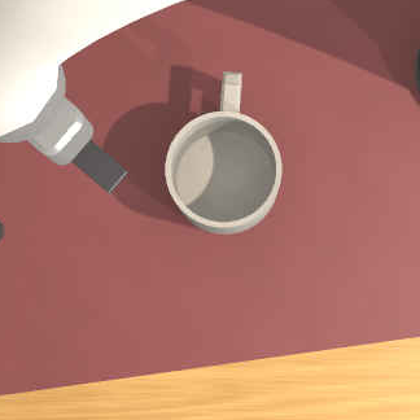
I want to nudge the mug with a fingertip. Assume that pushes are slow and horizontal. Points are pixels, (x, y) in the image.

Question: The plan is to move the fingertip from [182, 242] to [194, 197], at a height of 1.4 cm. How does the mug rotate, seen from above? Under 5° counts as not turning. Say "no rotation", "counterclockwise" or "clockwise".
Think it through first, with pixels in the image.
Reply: In the image, it goes mostly up.
The center of mass is at [225, 167].
The push's line passes left of the center of mass.
Pushing up, left of the center of mass, turns it clockwise.
Answer: clockwise
